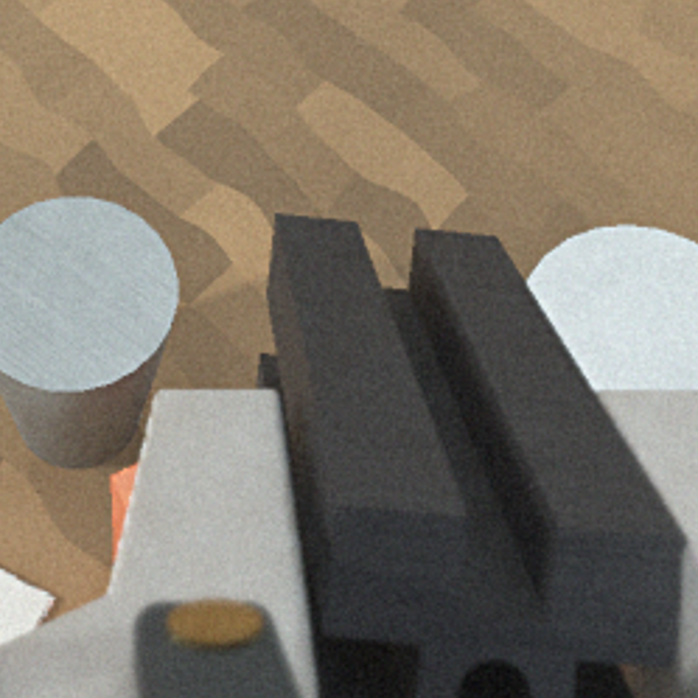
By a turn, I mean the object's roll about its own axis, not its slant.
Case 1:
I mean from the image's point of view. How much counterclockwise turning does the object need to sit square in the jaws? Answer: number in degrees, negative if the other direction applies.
6
